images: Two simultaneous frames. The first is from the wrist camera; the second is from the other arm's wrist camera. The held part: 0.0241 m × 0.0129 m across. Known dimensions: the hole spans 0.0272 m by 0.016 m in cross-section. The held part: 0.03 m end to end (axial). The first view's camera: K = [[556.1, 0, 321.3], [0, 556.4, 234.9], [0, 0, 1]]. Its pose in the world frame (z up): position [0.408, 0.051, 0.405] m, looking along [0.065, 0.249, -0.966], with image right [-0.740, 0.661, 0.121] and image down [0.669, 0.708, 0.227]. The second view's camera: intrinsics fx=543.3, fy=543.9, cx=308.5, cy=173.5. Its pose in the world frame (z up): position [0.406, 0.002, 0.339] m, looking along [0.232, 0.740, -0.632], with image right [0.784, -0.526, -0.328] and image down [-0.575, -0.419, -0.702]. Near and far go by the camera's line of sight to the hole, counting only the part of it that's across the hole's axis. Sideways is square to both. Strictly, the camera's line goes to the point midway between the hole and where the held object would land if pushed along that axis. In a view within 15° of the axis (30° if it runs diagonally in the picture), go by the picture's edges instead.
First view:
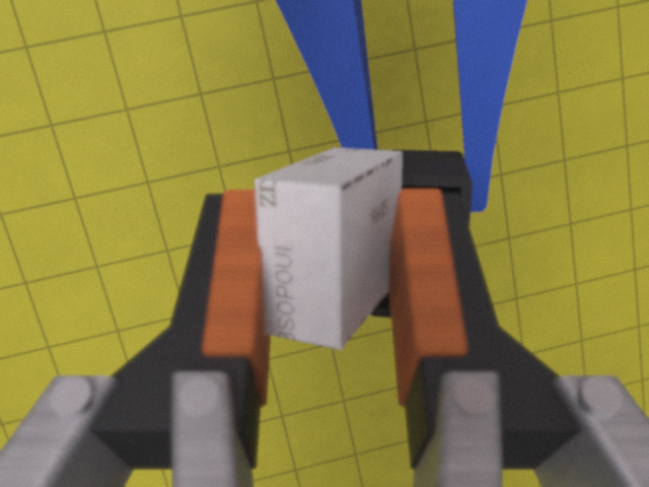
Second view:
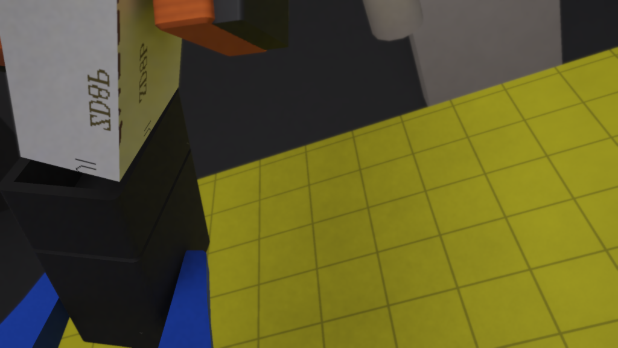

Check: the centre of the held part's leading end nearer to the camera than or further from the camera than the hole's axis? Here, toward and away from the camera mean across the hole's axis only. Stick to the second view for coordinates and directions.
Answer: Nearer
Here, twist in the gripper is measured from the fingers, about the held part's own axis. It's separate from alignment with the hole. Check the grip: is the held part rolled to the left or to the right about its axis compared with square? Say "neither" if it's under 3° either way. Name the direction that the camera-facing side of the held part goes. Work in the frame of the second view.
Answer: neither
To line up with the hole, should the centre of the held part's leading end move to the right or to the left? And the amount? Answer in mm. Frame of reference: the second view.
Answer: 2.3 mm left
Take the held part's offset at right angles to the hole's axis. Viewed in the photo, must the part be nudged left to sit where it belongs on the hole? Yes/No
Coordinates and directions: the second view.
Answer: Yes
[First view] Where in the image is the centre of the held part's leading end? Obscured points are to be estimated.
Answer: (367, 213)
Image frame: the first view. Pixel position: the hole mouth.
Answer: (418, 250)
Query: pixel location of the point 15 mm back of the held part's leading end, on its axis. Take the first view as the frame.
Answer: (337, 236)
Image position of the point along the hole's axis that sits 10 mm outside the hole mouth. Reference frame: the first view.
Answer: (416, 265)
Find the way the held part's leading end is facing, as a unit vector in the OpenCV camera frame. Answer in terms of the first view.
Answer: [0.41, -0.29, 0.87]
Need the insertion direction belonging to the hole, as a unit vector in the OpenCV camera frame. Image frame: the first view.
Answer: [0.20, -0.26, 0.95]
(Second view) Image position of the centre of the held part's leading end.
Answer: (109, 120)
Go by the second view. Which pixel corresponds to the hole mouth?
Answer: (97, 132)
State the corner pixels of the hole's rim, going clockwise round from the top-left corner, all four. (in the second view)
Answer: (88, 86), (166, 92), (109, 190), (13, 181)
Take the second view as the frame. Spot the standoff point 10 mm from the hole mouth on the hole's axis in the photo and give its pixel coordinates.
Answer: (80, 84)
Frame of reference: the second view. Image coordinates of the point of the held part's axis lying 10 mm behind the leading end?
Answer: (107, 60)
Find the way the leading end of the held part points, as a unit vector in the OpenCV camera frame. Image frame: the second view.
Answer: [-0.21, 0.73, 0.64]
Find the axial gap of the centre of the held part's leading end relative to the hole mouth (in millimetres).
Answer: 10.9
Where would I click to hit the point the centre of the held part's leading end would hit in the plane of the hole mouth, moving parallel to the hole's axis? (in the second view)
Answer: (127, 175)
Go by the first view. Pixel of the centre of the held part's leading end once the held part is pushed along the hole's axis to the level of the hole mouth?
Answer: (374, 201)
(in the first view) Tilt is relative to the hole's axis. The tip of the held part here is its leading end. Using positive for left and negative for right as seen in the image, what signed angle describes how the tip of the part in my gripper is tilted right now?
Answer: -12.7°
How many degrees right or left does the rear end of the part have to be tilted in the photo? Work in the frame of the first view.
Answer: 12.7° right.
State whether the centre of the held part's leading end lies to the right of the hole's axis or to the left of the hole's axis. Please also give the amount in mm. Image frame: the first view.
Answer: 9.4 mm left
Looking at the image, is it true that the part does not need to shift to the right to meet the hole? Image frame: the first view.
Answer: No
